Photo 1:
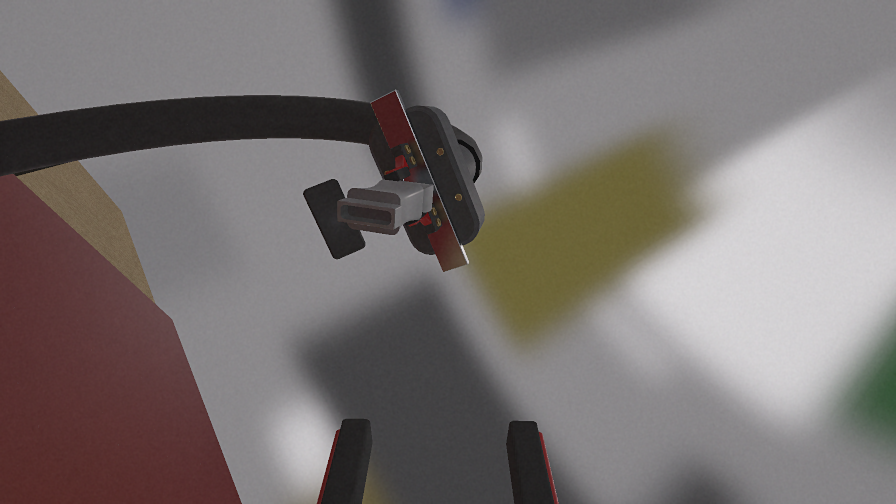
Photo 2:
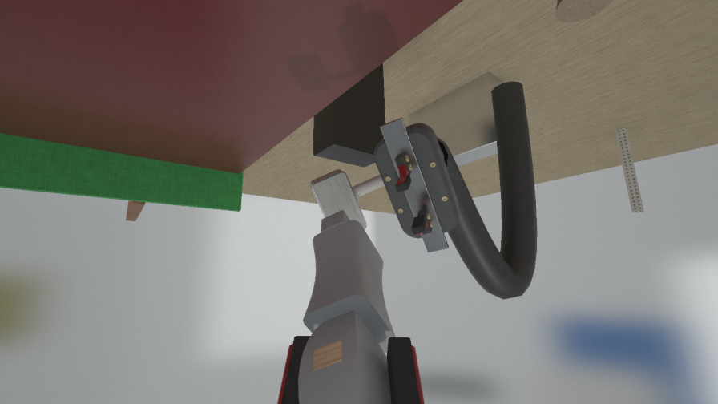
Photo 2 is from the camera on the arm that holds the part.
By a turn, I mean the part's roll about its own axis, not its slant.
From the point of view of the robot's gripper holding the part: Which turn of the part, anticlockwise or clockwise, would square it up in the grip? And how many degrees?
clockwise, 28 deg
